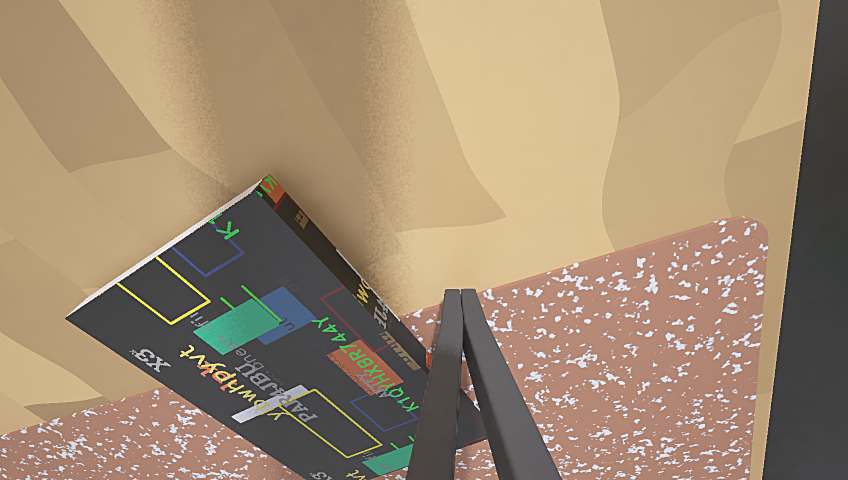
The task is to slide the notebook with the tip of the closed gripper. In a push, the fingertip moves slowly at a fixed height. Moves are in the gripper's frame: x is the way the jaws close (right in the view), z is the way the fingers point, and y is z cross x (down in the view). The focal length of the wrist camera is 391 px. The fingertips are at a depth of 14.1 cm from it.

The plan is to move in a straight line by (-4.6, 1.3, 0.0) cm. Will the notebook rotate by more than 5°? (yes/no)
yes

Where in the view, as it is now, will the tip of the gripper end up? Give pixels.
(337, 332)

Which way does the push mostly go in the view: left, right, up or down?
left

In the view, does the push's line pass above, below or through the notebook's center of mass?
Above it

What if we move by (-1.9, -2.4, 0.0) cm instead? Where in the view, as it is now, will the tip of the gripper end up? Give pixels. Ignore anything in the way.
(403, 249)

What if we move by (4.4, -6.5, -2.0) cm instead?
(664, 141)

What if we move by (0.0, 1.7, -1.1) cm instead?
(461, 360)
